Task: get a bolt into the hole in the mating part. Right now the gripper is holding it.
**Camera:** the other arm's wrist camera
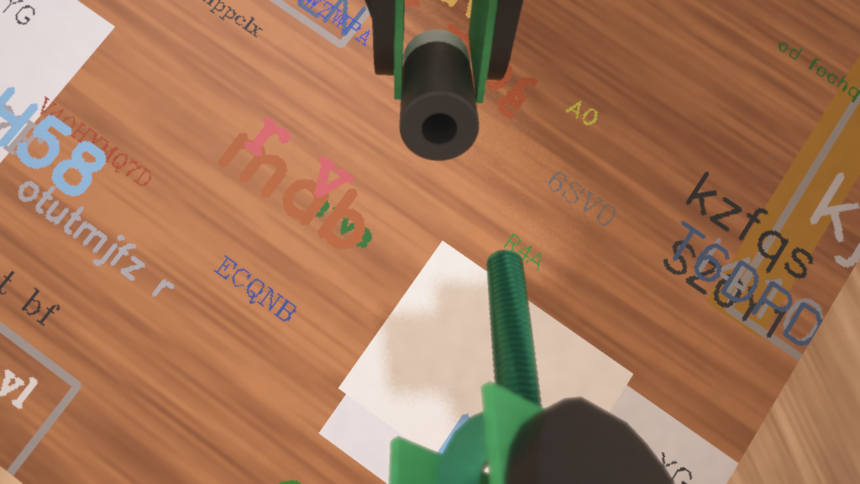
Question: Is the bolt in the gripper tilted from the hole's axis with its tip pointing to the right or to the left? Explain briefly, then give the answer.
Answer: Tip at (504, 261)
10 mm back along its center line: (510, 320)
If it were straight, that would be at (513, 319)
The difference has a component of 3.4 px to the left
At about 8.27 px/mm, that's 3.4 / 8.27 = 0.4 mm
Its rear end leans asin(0.4 / 10) = 2° that way, so its tip points to the right
Answer: Right

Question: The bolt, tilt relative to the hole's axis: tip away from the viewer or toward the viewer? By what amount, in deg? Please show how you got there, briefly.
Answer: If it were straight, the bolt would be seen about 46° from end-on
It's seen about 46° from end-on
Its rear end leans 46 - 46 = 0°
Answer: 0 deg

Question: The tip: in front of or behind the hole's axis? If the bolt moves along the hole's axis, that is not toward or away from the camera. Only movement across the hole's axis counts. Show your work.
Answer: Tip at (504, 261), hole at (439, 129)
Gap along the axis ≈ 24.4 mm
Pushed straight in, it lands at (488, 157)
Its miss has a component of 34.5 px away from the viewer
Scale that way ≈ 5.18 px/mm
Offset = 34.5 / 5.18 = 6.7 mm
Answer: Behind

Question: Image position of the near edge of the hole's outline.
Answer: (437, 113)

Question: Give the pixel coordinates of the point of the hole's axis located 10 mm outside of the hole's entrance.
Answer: (441, 165)

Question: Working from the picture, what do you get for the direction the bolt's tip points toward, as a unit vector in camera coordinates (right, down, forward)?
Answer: [0.02, -0.69, 0.72]

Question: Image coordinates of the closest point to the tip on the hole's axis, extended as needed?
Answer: (444, 230)
